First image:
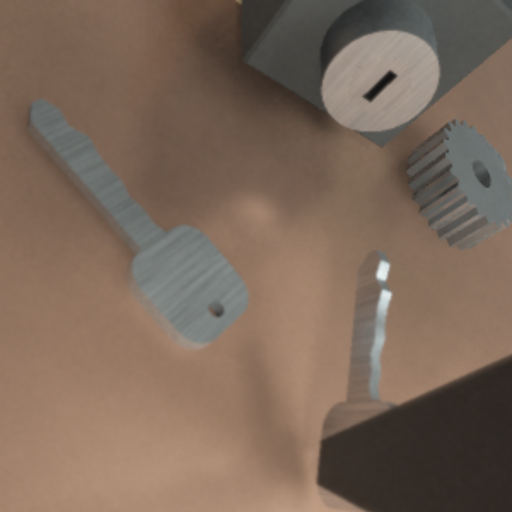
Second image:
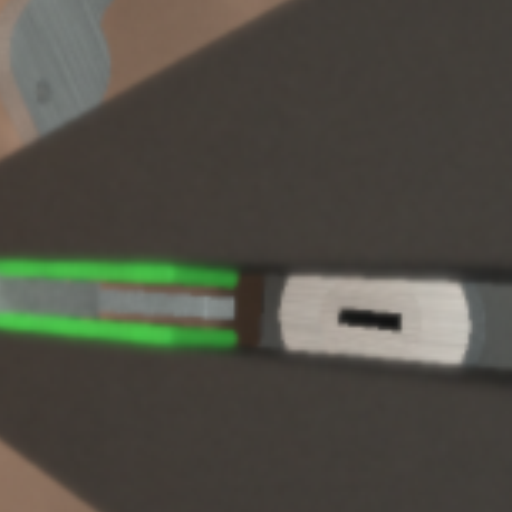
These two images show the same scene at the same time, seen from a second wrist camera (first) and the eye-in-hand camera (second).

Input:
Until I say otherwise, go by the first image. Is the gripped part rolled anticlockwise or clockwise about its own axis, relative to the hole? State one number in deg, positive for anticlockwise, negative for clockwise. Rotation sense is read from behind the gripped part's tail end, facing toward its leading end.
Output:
3
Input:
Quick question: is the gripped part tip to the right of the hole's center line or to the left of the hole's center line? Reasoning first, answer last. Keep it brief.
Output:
Leading end at (377, 253), hole at (379, 86)
Gap along the axis ≈ 42.9 mm
Pushed straight in, it lands at (363, 100)
Its miss has a component of 17.9 px to the left
Scale that way ≈ 4.26 px/mm
Offset = 17.9 / 4.26 = 4.2 mm
Answer: left
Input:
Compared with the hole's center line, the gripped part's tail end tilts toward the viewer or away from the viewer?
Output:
away
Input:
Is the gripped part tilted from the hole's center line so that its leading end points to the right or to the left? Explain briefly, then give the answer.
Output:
Leading end at (377, 253)
50 mm back along its center line: (357, 480)
If it were straight, that would be at (397, 477)
The difference has a component of 42.1 px to the left
At about 5.01 px/mm, that's 42.1 / 5.01 = 8.4 mm
Its tail end leans asin(8.4 / 50) = 10° that way, so its leading end points to the right
Answer: right
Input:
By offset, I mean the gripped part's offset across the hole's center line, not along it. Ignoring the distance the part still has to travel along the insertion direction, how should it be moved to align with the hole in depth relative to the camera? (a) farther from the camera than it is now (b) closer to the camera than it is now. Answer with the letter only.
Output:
b
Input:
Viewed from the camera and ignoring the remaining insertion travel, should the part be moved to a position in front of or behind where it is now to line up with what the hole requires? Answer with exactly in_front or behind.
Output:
in_front
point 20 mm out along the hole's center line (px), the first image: (386, 154)
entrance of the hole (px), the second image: (369, 319)
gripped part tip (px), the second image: (225, 308)
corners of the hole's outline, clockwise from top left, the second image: (339, 307), (402, 313), (400, 331), (338, 324)
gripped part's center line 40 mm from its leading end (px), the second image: (1, 294)
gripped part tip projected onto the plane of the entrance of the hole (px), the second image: (334, 313)
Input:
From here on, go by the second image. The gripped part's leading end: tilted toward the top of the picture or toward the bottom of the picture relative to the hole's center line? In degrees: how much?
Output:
down, 1 deg
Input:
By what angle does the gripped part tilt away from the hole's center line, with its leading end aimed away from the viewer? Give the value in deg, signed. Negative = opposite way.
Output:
-13
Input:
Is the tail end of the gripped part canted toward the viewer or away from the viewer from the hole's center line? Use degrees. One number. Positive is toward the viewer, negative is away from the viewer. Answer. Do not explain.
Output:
-13
